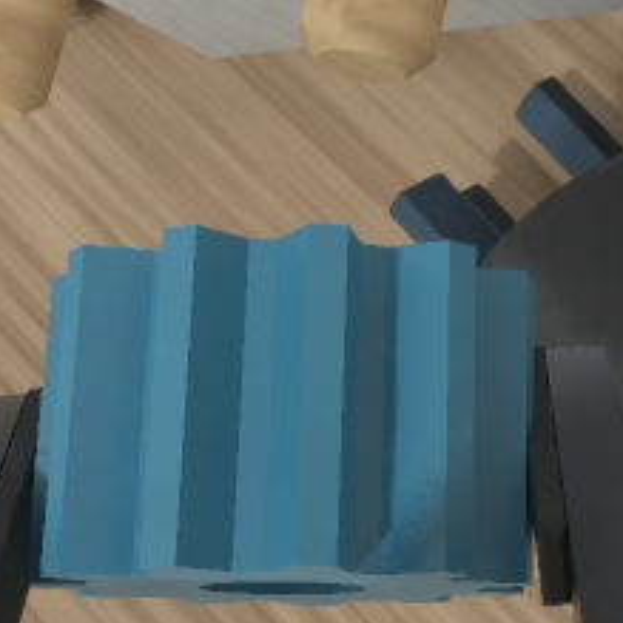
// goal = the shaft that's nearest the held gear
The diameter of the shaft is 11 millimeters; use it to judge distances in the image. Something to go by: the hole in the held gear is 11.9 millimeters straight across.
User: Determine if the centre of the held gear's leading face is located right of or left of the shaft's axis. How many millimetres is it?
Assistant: Left, 1 mm
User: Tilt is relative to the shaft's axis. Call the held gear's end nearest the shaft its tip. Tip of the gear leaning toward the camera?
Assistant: No
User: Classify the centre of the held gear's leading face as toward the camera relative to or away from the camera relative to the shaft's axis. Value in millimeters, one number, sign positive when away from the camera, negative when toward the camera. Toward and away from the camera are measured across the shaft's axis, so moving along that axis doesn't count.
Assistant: 0
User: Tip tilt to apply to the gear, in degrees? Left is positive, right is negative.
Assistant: -10°
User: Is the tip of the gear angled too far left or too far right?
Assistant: Too far left
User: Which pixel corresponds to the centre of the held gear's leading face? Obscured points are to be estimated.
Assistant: (296, 284)
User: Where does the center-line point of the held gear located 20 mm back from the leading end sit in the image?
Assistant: (284, 561)
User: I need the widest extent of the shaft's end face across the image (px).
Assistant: 91 px
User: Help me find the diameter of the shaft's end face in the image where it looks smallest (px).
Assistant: 29 px
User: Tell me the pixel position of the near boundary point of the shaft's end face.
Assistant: (364, 52)
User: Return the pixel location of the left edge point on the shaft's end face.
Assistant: (316, 56)
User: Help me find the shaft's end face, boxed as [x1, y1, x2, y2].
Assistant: [316, 49, 405, 83]
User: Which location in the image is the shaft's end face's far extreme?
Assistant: (357, 80)
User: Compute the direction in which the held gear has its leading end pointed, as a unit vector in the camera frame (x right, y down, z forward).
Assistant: [0.00, -0.94, 0.34]
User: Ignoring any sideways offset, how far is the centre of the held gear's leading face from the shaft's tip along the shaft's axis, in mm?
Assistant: 18 mm
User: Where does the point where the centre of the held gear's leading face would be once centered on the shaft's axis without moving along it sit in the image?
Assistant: (310, 288)
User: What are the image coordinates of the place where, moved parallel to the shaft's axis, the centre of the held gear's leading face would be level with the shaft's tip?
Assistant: (348, 62)
